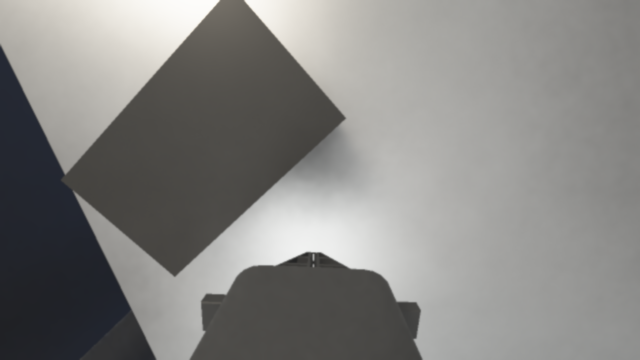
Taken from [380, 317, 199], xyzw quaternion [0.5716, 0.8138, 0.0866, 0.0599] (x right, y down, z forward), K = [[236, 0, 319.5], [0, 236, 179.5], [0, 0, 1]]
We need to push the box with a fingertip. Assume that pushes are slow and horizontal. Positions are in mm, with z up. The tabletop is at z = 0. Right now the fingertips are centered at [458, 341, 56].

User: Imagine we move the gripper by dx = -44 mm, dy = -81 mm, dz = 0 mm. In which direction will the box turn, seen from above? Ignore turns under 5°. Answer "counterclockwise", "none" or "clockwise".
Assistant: none
